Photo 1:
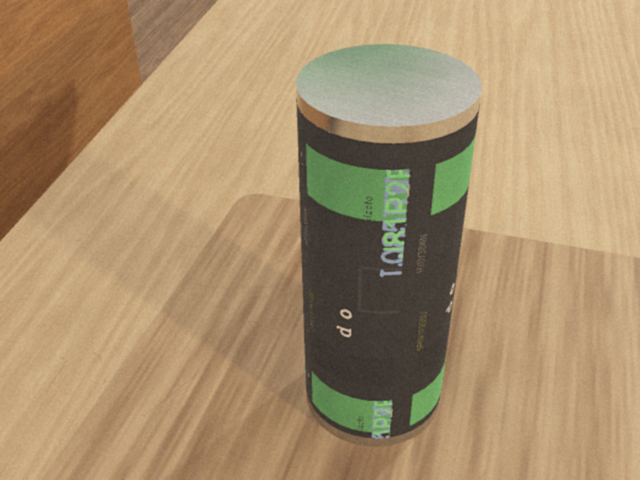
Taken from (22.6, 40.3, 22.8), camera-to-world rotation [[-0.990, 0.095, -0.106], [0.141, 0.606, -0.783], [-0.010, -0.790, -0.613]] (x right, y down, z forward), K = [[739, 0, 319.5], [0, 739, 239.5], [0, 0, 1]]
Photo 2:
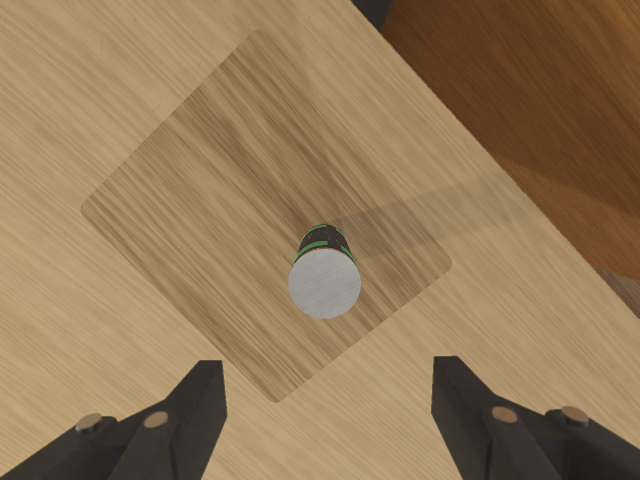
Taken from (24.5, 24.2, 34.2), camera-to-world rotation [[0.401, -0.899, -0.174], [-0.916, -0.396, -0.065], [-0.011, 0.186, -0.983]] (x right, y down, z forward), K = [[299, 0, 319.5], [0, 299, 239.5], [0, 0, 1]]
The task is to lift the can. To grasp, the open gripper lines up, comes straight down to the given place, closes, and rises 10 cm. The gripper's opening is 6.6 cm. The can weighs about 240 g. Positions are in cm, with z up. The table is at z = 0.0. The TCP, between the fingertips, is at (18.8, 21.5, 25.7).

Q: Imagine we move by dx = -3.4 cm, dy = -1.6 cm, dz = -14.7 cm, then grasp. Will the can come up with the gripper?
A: No.
